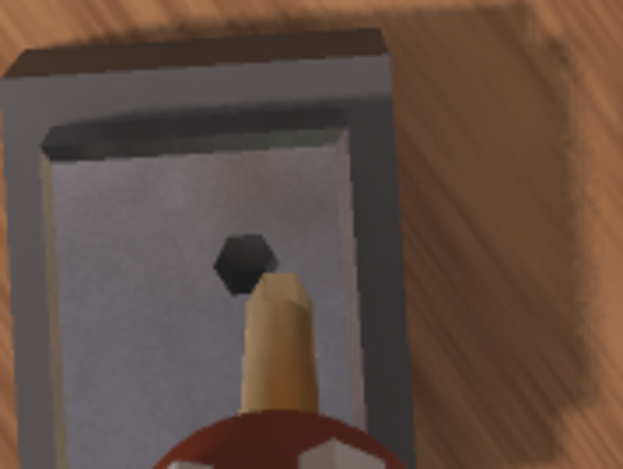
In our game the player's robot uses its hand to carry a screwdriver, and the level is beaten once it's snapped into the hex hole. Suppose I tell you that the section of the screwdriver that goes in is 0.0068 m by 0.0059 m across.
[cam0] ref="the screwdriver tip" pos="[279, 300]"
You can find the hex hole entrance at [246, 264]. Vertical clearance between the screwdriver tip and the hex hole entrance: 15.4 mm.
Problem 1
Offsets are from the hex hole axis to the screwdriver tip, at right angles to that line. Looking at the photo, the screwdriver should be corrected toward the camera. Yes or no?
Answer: No
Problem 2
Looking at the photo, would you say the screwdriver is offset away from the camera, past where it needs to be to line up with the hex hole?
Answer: No
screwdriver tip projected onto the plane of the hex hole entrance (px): [279, 252]
